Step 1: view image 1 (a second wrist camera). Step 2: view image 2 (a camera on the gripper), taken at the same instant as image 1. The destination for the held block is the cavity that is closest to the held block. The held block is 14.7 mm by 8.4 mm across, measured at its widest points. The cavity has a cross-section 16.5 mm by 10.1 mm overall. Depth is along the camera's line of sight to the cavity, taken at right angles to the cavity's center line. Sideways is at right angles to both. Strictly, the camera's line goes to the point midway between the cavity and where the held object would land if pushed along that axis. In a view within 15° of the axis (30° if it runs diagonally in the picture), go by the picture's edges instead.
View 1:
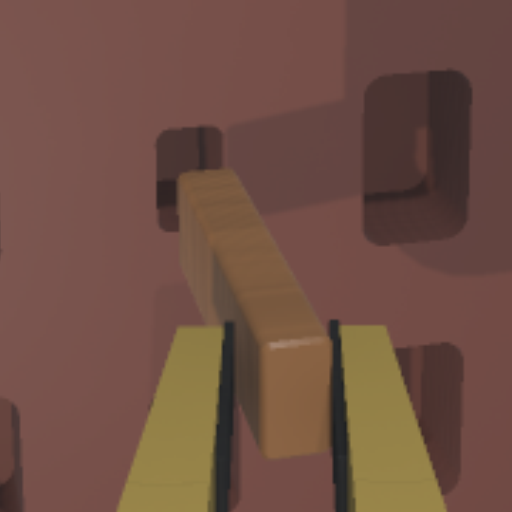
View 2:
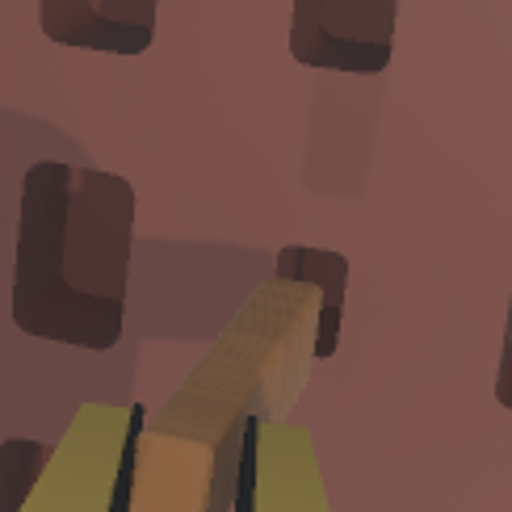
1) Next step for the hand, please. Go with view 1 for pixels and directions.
It's lined up and straight, so slide it straight in.
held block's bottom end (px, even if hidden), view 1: (207, 217)
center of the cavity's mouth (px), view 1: (190, 179)
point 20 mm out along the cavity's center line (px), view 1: (216, 232)
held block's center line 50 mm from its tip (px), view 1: (290, 385)
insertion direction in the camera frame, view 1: [-0.26, -0.26, 0.93]
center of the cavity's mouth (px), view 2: (307, 302)
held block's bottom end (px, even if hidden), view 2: (286, 329)
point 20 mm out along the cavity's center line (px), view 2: (273, 351)
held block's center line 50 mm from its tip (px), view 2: (176, 486)
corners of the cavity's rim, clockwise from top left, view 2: (279, 242), (350, 254), (334, 360), (265, 348)
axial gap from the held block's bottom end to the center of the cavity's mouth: 13.0 mm
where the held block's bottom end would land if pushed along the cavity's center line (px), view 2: (307, 297)
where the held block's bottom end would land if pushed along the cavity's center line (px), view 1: (190, 183)
